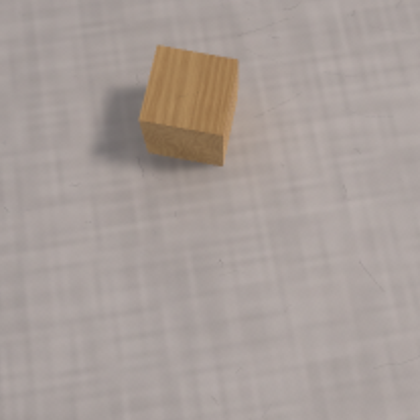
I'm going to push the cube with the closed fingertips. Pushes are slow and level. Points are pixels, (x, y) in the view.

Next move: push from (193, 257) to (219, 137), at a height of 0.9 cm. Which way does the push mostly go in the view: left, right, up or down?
up

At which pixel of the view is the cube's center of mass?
(191, 108)

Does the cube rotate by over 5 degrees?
Yes
